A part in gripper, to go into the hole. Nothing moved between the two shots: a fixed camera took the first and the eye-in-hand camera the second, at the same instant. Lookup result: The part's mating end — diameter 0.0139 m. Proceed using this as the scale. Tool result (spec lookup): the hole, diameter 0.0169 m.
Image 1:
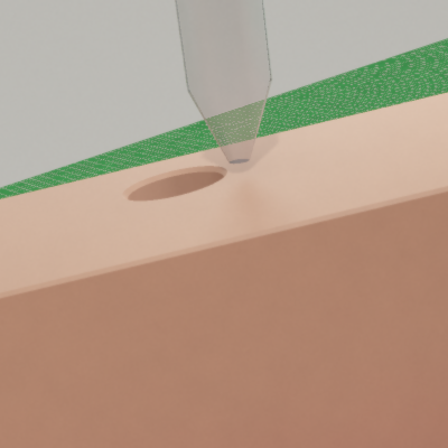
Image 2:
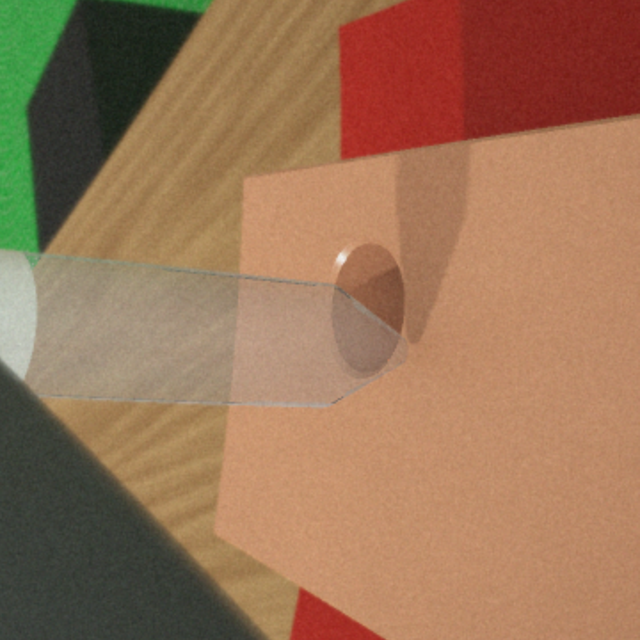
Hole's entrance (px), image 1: [174, 182]
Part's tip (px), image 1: [239, 161]
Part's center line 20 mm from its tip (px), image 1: [223, 36]
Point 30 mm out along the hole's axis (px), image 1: [132, 2]
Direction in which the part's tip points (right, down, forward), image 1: [0.13, 0.91, 0.39]
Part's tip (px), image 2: [398, 350]
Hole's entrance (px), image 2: [362, 307]
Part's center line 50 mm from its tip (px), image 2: [20, 323]
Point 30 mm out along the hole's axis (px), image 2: [162, 293]
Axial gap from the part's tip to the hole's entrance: 2.1 mm
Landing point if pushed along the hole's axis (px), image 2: [411, 351]
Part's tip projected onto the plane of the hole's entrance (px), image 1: [241, 173]
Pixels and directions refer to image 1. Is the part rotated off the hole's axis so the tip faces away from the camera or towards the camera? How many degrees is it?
Towards, 1 degree
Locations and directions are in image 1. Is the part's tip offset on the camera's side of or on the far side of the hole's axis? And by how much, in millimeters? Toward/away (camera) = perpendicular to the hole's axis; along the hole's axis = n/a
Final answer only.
Camera's side, 4.2 mm
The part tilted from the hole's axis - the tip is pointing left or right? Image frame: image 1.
Left
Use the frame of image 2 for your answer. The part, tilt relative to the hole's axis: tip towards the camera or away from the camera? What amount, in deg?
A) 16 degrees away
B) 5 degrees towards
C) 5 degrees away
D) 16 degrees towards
C
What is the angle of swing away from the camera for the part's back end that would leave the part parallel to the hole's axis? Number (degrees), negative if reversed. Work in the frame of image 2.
+5
